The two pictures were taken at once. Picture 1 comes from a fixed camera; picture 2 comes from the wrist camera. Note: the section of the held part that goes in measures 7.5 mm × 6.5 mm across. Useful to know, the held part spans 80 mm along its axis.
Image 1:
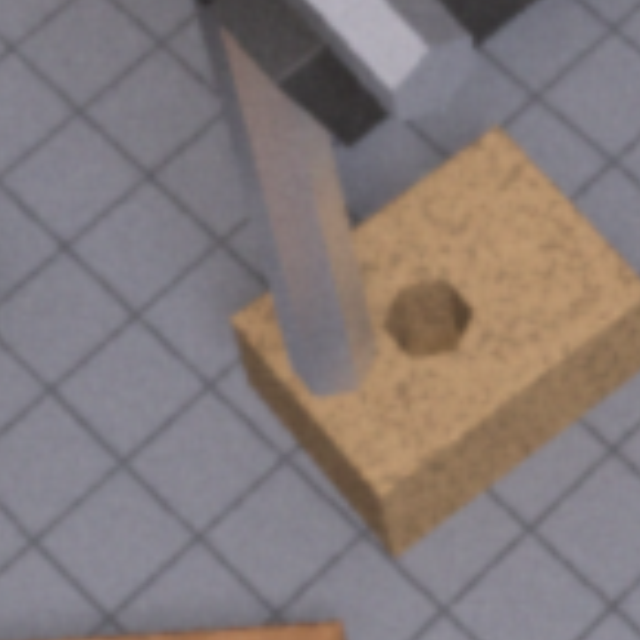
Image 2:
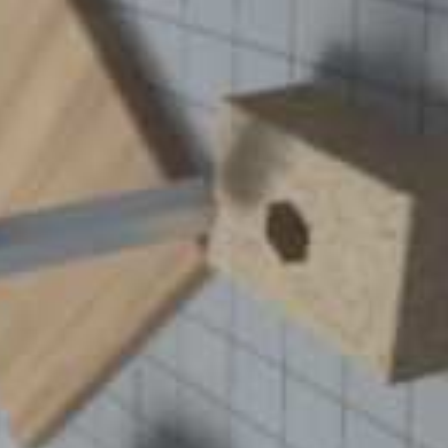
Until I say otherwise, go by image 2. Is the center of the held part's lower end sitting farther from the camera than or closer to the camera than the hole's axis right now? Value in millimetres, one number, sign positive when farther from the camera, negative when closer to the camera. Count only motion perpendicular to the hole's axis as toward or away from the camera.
+8

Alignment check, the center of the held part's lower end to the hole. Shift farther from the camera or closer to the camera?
closer

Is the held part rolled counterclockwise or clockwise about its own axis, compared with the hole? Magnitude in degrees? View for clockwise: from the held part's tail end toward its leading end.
0°

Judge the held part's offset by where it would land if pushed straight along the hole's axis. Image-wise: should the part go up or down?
Down

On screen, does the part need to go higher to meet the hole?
No

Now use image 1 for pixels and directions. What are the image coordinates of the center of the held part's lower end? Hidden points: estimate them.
(334, 362)

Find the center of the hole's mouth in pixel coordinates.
(428, 318)

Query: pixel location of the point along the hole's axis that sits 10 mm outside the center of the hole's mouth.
(416, 260)

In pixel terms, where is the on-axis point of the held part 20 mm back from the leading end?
(305, 241)

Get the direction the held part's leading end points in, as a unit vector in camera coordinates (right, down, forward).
[0.07, 0.64, 0.76]

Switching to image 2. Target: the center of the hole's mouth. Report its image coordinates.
(287, 232)

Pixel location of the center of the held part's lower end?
(202, 205)

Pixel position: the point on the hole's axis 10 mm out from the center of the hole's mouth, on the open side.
(211, 248)

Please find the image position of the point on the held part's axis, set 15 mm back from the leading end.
(91, 228)

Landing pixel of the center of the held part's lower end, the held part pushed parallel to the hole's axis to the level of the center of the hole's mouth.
(231, 199)

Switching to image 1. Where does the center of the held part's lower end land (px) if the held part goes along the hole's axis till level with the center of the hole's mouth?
(340, 385)
